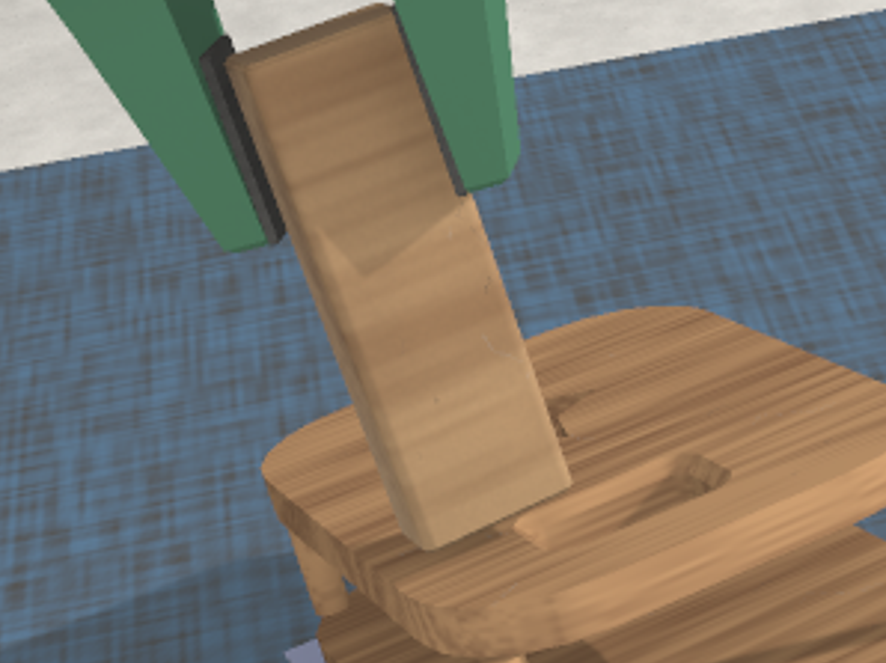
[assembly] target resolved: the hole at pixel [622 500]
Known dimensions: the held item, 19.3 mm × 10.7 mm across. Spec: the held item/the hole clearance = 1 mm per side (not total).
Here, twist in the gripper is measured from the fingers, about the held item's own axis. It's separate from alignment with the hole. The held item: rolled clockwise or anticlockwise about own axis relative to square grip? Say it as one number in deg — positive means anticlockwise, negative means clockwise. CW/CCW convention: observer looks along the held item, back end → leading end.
30
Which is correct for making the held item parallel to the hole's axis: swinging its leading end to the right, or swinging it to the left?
left
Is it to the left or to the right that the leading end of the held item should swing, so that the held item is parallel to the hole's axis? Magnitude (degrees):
3° left
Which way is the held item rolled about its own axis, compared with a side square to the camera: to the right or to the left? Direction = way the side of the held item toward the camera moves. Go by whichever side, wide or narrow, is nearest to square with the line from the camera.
right
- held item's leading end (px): (488,511)
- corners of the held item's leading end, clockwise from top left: (405,533), (542,470), (571,489), (431,553)
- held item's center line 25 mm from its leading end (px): (418,319)
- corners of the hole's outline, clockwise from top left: (522,520), (679,456), (723,480), (562,547)
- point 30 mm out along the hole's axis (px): (556,266)
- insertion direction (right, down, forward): [0.21, 0.92, 0.34]
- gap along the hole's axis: 3.3 mm
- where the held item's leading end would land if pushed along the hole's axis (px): (496,536)
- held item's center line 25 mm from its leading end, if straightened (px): (429,315)
